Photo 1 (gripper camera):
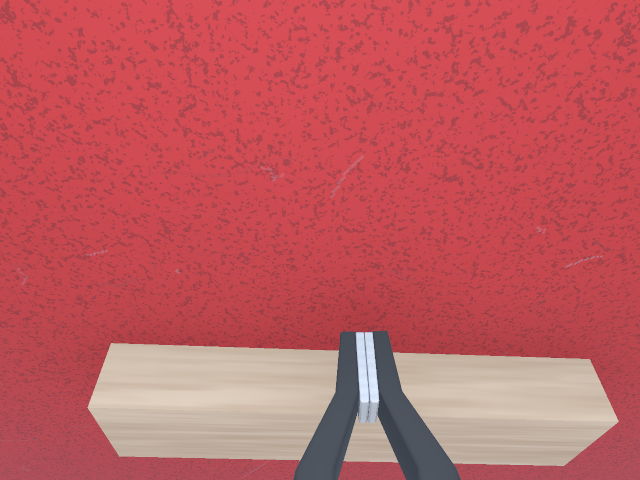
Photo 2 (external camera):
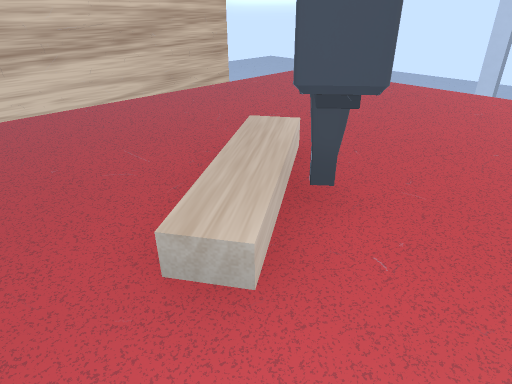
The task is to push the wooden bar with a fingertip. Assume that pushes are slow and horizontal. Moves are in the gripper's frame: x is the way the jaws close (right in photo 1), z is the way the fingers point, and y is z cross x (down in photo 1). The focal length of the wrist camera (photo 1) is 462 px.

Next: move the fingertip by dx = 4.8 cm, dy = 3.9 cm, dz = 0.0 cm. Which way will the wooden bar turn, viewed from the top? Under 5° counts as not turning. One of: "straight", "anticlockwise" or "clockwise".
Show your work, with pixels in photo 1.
The push goes from (363, 343) to (491, 399).
In photo 1, it goes mostly right.
The center of mass is at (351, 408).
The push's line passes above the center of mass.
Pushing right, above the center of mass, turns it clockwise.
Answer: clockwise
